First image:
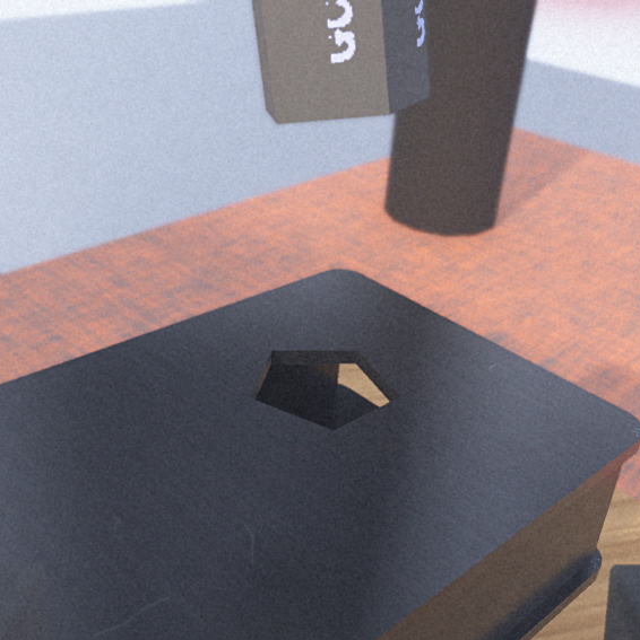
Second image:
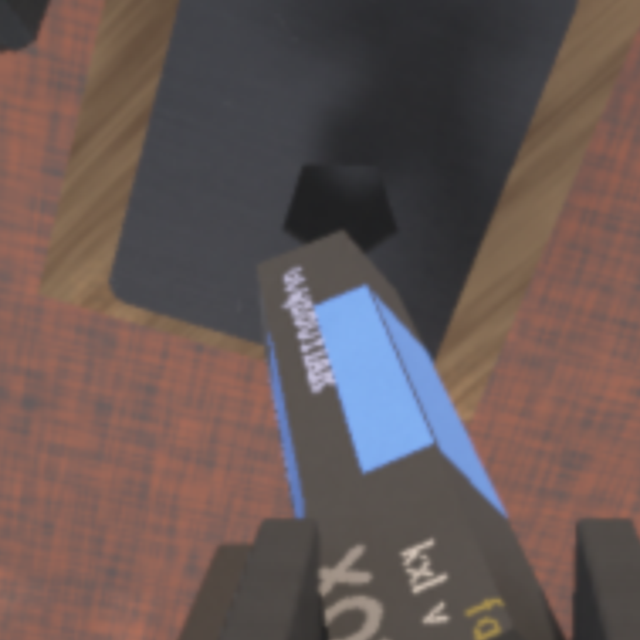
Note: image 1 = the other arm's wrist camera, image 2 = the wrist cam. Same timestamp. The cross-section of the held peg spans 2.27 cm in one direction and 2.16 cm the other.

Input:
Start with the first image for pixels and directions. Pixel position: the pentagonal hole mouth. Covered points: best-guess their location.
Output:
(322, 383)
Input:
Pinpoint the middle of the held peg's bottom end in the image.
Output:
(342, 107)
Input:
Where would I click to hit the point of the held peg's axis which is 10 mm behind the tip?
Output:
(335, 28)
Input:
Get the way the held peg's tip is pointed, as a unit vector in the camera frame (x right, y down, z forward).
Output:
[0.10, 0.92, 0.38]
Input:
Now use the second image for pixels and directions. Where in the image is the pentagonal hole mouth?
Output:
(340, 213)
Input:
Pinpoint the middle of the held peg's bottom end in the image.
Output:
(322, 299)
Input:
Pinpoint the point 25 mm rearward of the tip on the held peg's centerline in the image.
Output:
(348, 379)
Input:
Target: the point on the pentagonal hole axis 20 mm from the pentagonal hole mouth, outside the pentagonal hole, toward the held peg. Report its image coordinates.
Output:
(332, 249)
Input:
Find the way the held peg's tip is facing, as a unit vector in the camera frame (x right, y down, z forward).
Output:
[-0.25, -0.39, 0.88]
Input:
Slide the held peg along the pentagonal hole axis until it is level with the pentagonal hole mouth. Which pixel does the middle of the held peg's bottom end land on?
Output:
(342, 207)
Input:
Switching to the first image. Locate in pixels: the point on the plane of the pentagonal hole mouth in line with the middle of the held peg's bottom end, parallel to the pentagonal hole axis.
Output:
(317, 386)
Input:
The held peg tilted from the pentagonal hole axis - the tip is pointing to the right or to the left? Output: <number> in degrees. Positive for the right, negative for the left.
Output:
+11
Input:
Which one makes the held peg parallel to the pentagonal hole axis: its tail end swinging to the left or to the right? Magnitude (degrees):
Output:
11° right
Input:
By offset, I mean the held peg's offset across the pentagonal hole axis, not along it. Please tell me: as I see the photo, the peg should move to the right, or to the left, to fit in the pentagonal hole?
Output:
To the right
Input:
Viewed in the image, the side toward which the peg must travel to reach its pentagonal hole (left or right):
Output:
Right
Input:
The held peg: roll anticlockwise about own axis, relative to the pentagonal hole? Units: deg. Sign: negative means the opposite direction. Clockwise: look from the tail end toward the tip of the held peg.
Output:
+20
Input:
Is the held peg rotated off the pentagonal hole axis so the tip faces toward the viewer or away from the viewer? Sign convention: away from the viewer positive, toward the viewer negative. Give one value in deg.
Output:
-7
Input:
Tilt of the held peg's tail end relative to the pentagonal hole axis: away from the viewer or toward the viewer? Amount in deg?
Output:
7° away
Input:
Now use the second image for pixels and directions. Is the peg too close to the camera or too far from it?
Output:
Too close
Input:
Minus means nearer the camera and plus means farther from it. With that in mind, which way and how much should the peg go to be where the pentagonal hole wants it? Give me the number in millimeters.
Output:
+1.2 mm
